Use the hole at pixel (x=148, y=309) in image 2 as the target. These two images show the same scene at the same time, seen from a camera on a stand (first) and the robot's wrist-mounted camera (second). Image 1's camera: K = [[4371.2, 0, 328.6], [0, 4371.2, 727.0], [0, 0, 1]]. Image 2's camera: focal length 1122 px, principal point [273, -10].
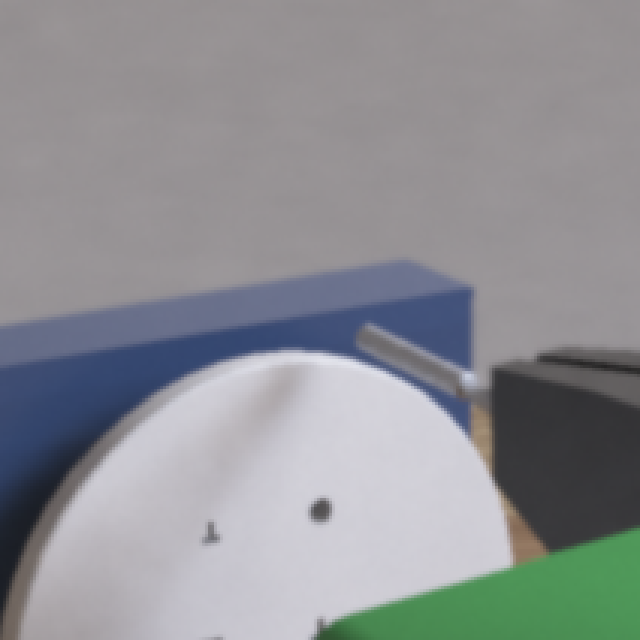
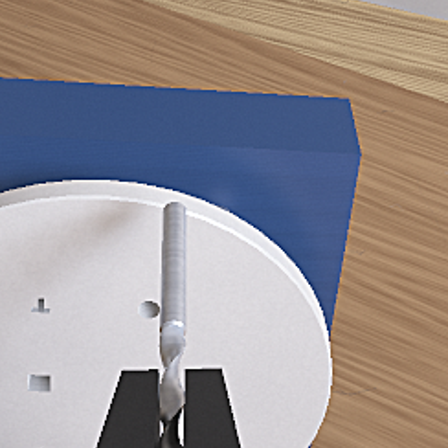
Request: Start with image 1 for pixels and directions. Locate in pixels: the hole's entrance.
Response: [320, 511]

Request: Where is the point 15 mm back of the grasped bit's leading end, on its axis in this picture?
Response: [428, 368]

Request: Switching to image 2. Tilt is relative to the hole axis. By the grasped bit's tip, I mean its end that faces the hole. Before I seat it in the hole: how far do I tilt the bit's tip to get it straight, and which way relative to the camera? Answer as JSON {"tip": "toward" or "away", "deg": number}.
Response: {"tip": "away", "deg": 2}

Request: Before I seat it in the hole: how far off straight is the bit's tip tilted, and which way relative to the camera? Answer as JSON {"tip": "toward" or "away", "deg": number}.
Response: {"tip": "toward", "deg": 2}

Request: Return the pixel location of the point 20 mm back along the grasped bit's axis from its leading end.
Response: [173, 309]

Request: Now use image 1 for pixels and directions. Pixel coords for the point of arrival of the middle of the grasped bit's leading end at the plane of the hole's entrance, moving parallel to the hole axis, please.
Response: [337, 324]

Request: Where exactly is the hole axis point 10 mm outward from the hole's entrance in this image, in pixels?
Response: [360, 531]

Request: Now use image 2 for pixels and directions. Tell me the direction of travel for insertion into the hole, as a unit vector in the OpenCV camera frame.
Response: [-0.06, -0.45, 0.89]

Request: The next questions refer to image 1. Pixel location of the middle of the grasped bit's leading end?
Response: [365, 336]

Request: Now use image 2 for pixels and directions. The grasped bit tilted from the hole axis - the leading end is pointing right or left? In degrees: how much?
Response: 1° left

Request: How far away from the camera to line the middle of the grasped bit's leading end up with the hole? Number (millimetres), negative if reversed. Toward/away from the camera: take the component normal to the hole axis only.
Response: 26.0

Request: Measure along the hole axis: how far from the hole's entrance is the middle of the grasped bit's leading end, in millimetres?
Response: 7.0 mm

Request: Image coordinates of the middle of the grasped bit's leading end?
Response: [174, 209]

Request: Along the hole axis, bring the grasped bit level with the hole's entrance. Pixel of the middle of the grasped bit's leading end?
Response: [175, 180]

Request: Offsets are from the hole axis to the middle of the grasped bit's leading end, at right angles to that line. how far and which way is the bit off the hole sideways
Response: 3.3 mm right

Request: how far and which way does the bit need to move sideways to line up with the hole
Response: 3.3 mm left

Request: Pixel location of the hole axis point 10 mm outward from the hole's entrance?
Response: [146, 355]

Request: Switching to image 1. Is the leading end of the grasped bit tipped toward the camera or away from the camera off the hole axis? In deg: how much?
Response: 2° toward

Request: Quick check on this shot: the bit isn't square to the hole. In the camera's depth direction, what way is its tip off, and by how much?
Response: Toward the camera, 2°
